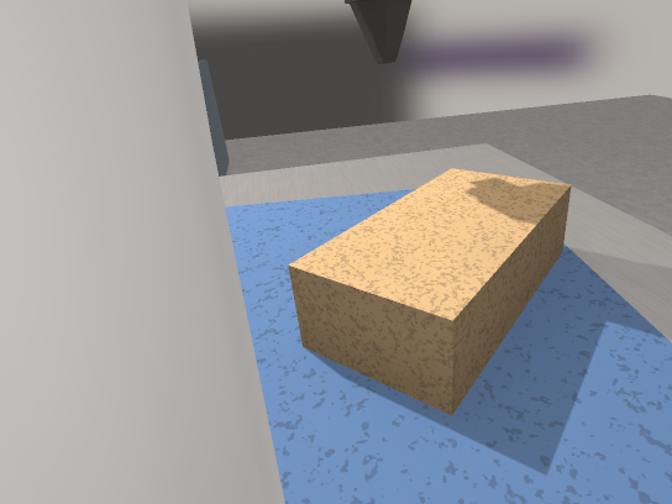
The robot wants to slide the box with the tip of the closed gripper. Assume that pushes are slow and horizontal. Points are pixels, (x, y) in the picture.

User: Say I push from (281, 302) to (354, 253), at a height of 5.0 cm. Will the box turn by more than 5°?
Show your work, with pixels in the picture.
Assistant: In the picture, it goes mostly right.
The center of mass is at (451, 256). Projected to the push's height, it's at (452, 229).
The push's line passes above the center of mass.
Pushing right, above the center of mass, turns it clockwise.
Answer: Yes.
